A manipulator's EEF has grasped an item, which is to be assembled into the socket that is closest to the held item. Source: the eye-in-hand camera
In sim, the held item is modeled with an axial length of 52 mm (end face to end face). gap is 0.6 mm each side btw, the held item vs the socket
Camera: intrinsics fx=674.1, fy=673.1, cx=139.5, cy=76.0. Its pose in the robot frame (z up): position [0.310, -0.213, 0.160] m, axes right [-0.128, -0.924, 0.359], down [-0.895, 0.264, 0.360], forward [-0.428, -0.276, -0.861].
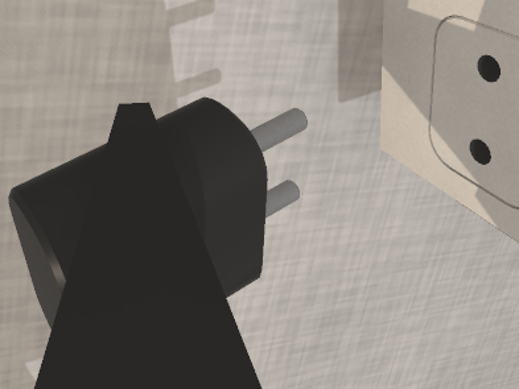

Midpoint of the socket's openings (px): [484, 111]
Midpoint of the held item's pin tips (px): [297, 154]
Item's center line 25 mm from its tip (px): [188, 215]
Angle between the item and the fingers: 61°
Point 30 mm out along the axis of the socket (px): [358, 155]
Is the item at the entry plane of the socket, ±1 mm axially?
No
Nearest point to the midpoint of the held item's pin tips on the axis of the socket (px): [312, 172]
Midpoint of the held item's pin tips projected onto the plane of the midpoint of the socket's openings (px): [466, 96]
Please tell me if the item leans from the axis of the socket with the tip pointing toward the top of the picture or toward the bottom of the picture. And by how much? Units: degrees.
9° up
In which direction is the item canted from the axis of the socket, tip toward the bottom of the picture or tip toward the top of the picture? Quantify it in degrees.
9° up
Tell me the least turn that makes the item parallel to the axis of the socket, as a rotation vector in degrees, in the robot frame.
[-8, 0, -4]
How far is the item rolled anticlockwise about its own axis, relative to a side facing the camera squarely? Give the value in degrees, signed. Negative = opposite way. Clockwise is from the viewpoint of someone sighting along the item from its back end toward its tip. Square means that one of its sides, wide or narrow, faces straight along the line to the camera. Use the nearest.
35
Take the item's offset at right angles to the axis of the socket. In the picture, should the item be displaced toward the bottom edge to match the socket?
Yes
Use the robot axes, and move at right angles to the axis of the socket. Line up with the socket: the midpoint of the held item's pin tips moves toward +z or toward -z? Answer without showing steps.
+z
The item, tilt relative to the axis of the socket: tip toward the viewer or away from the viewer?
Away
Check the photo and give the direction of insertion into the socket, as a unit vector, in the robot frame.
[0.00, -1.00, 0.00]
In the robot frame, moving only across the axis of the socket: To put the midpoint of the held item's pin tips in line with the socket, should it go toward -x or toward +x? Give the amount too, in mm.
1.2 mm -x
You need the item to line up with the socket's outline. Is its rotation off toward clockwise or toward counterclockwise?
It's off toward clockwise.
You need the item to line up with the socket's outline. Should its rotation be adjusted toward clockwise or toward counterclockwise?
It should be adjusted toward counterclockwise.
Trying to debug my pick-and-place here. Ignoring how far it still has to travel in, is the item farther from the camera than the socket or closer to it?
Farther
